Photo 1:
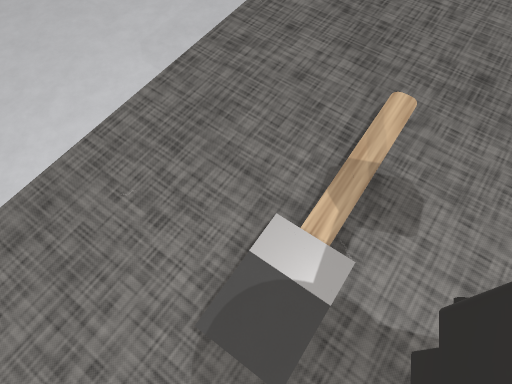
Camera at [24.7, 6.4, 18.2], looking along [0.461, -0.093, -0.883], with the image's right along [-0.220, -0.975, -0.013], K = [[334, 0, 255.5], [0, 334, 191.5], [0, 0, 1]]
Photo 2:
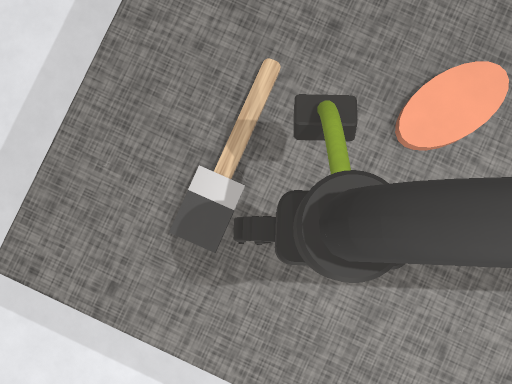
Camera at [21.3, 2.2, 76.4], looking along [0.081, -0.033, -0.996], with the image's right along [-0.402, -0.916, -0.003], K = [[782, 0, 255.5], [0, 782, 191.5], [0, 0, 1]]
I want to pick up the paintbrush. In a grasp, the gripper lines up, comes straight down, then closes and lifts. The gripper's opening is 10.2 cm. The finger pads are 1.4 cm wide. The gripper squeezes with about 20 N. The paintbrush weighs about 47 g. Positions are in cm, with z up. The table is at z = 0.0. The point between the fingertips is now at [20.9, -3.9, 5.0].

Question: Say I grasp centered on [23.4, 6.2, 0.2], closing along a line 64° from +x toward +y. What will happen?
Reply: A finger catches its edge, and pushes it aside.
